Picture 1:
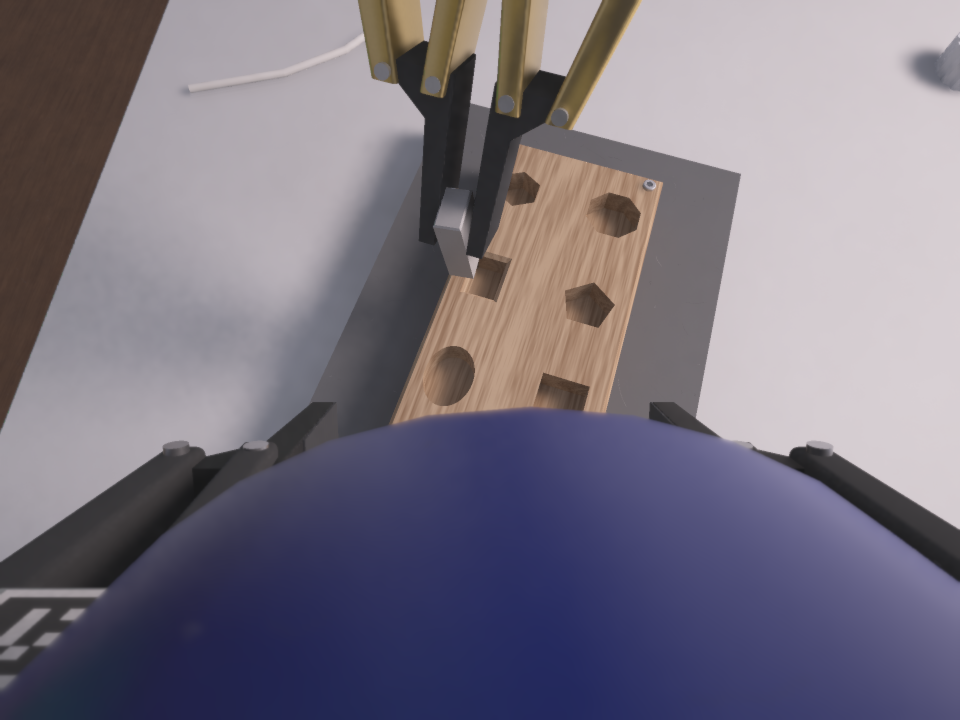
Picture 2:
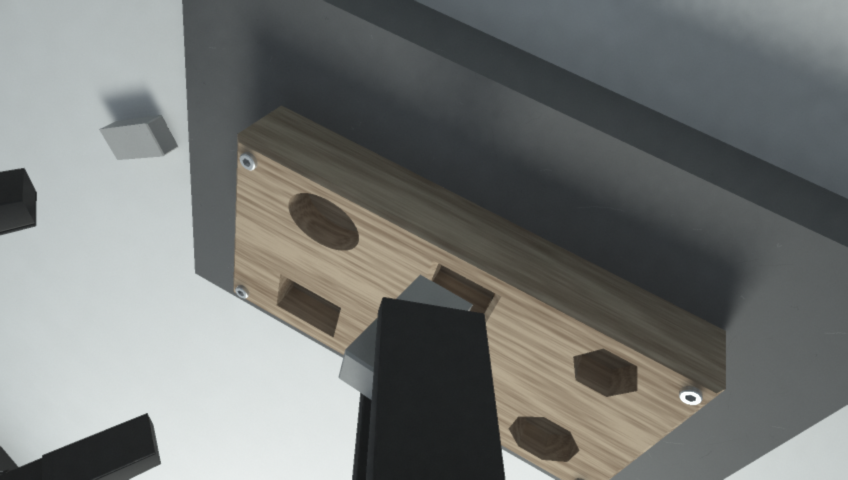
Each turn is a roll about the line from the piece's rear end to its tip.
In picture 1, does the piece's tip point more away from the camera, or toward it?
away

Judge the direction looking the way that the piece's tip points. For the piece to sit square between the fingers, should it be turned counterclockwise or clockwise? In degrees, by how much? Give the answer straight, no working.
clockwise, 4°

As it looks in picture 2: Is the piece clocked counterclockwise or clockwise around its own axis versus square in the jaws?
counterclockwise

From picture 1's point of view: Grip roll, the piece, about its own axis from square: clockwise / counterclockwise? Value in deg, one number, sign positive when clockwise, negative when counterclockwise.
-4
